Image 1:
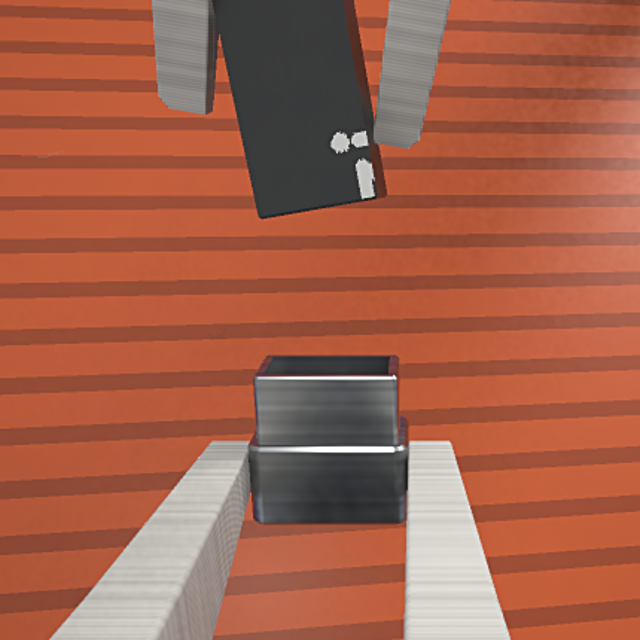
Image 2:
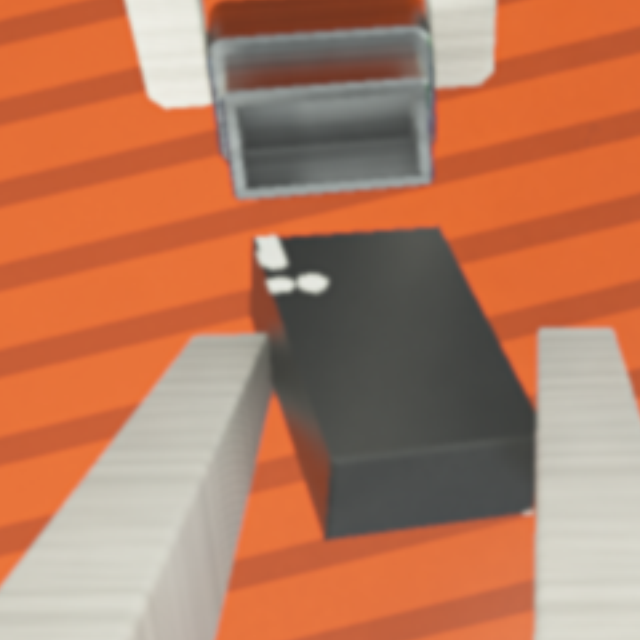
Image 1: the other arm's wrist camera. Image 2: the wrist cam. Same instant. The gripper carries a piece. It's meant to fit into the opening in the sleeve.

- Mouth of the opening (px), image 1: (328, 365)
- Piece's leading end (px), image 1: (324, 208)
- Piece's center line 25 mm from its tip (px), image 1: (289, 26)
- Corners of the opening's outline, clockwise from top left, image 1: (273, 356), (389, 356), (388, 374), (263, 374)
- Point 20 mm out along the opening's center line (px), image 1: (323, 234)
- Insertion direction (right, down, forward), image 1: [0.00, 0.93, 0.37]
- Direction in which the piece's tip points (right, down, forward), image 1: [0.17, 0.95, 0.27]
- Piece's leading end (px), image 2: (343, 268)
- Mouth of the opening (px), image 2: (330, 141)
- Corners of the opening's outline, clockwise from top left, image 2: (235, 106), (415, 93), (420, 175), (245, 189)
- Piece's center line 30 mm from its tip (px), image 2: (430, 471)
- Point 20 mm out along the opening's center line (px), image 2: (340, 230)
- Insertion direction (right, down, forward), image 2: [-0.18, -0.54, 0.82]
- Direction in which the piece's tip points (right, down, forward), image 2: [-0.34, -0.59, 0.73]
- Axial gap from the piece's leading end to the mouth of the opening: 24 mm
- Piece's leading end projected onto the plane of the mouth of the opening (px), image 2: (331, 160)
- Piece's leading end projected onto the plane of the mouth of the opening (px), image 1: (330, 361)
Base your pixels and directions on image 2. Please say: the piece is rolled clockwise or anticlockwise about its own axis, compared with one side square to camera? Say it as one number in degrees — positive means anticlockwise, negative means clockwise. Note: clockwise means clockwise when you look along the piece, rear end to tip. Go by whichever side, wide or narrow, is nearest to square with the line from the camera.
-22
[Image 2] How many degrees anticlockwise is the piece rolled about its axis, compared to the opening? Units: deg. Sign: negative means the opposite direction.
-7
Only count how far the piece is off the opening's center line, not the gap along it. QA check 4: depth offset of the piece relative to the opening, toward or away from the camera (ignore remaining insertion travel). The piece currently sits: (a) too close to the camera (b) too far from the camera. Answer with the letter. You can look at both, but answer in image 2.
b
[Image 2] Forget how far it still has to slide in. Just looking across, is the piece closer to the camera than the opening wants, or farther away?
farther away
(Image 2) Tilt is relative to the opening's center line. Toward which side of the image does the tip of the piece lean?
Left
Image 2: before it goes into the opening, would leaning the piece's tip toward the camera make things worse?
yes
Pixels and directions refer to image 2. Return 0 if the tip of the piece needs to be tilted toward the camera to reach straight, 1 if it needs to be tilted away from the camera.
1
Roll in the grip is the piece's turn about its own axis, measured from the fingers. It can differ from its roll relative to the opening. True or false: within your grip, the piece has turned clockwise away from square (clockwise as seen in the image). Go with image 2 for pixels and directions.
True
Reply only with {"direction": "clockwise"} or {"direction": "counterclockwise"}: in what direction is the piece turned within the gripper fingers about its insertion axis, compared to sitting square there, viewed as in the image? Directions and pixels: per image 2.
{"direction": "clockwise"}
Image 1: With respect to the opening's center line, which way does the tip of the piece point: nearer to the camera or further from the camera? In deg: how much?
Nearer, 6 degrees
